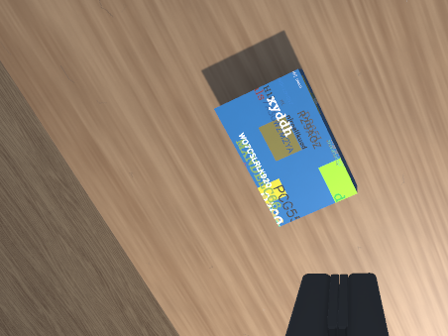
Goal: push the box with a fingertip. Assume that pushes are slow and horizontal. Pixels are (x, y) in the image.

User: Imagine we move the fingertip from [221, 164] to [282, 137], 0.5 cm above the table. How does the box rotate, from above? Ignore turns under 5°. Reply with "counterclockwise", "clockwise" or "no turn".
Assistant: clockwise
